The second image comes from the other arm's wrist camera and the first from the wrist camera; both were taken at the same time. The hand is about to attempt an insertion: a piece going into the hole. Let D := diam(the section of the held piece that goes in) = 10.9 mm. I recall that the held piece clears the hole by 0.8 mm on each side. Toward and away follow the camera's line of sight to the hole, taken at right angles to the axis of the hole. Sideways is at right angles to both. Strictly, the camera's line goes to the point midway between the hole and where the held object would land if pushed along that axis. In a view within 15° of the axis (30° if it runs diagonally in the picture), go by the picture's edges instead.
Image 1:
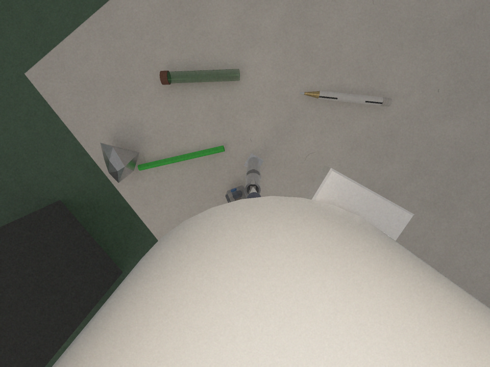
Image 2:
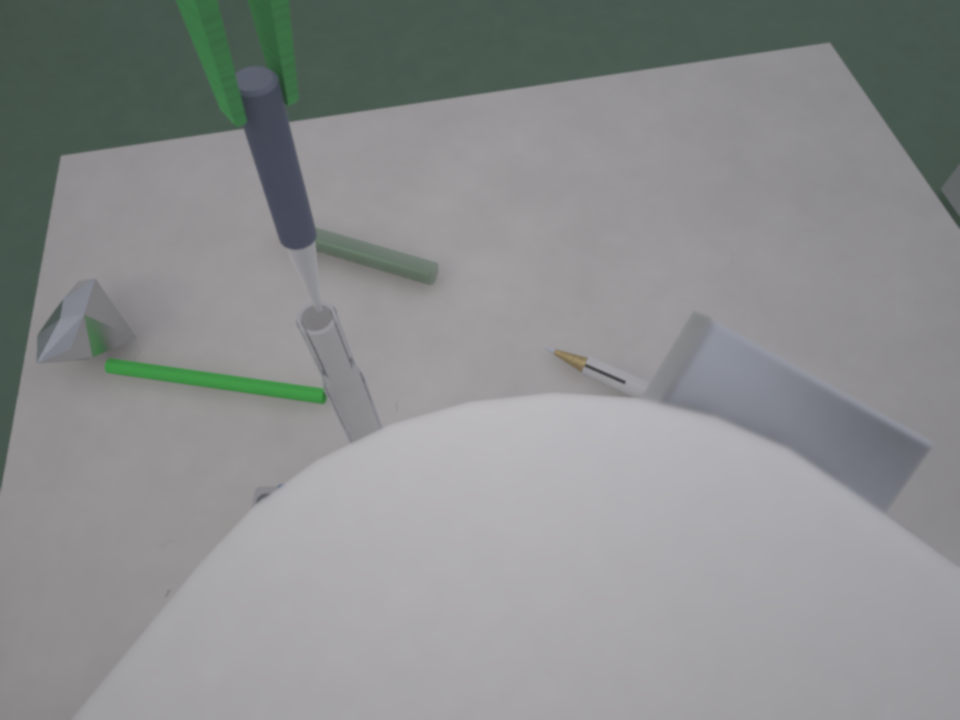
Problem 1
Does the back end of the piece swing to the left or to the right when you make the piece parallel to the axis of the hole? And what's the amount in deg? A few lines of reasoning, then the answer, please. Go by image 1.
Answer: Tip at (253, 188)
30 mm back along its center line: (253, 195)
If it were straight, that would be at (252, 197)
The difference has a component of 1.0 px to the right
At about 1.1 px/mm, that's 1.0 / 1.1 = 0.9 mm
Its back end leans asin(0.9 / 30) = 2° that way, so its tip points to the left
So: 2° left
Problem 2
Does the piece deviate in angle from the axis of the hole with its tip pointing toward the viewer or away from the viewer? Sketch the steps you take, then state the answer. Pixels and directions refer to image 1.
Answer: Tip at (253, 188)
30 mm back along its center line: (253, 195)
If it were straight, that would be at (252, 197)
The difference has a component of 2.0 px toward the viewer
At about 1.05 px/mm, that's 2.0 / 1.05 = 1.9 mm
Its back end leans asin(1.9 / 30) = 4° that way, so its tip points away from the viewer
So: away
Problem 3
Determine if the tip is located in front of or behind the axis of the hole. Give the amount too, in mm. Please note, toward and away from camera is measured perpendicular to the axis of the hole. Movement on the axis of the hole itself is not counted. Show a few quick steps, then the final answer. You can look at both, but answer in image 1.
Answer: Image 1: tip at (253, 188), hole at (252, 190)
Image 2: tip at (319, 309), hole at (316, 317)
Let g be the gap along the axis, d the offset away from image 1's camera, and s the offset to the right in image 1
s ≈ 0.3 mm
In image 1 it looks -1.7 mm out along the axis: 0.29 g + 0.96 d = -1.7
In image 2 it looks 2.5 mm out along the axis: 0.6 g - 0.52 d - 0.61 s = 2.5
Solving: g = 2.3 mm, d = -2.5 mm
So: 2.5 mm in front
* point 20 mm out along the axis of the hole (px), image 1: (252, 196)
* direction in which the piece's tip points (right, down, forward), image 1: [0.01, -0.21, 0.98]
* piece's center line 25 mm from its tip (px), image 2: (307, 268)
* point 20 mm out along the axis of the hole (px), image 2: (303, 287)
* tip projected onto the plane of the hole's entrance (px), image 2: (320, 312)
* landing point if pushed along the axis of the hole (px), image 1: (253, 187)
